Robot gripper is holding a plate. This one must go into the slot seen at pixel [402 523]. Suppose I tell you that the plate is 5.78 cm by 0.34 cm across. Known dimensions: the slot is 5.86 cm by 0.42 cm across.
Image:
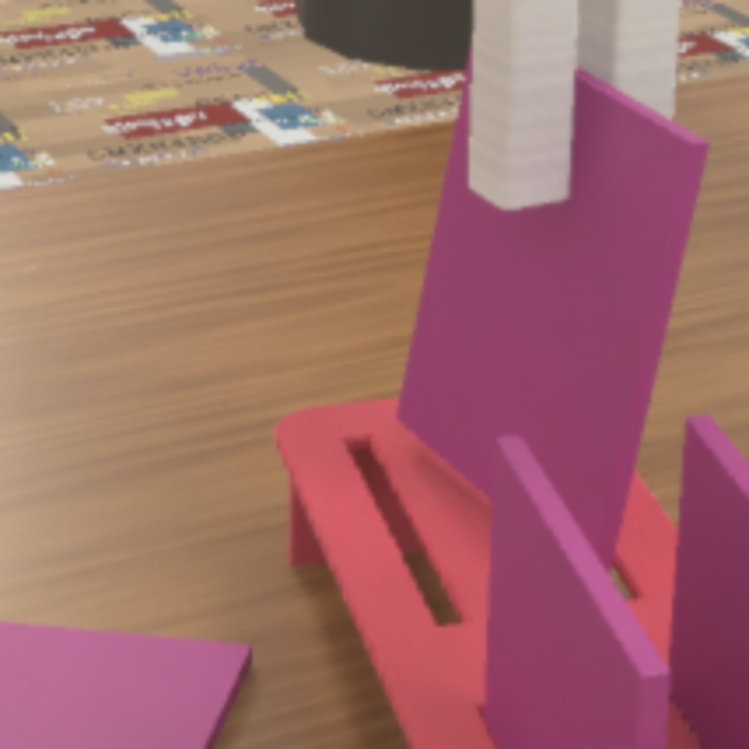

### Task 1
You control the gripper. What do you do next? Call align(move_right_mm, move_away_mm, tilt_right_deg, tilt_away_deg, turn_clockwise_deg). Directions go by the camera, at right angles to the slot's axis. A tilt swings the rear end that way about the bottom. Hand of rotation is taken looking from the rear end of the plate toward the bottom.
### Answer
align(-14.1, -3.5, -9, -5, 15)
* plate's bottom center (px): [496, 496]
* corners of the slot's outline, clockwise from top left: [345, 438], [371, 436], [467, 620], [438, 624]
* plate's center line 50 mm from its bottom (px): [562, 190]
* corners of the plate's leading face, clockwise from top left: [395, 419], [413, 418], [608, 582], [588, 584]
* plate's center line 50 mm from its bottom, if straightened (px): [508, 194]
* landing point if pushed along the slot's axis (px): [495, 513]
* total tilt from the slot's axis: 10 degrees
